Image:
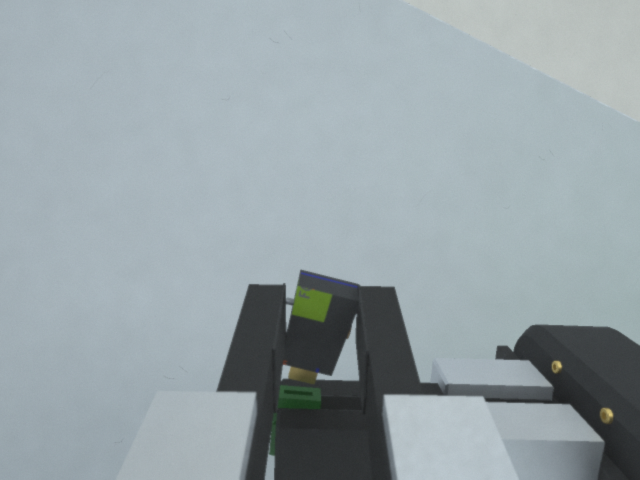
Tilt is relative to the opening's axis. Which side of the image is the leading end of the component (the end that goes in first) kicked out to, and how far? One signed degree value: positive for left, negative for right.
9°
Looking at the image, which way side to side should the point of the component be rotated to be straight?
Right
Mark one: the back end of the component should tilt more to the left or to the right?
left
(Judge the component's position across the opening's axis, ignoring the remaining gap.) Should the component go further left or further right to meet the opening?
left
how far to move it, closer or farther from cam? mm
closer, 1.3 mm
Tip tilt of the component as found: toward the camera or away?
As found, the tip is tilted 8° away from the camera.
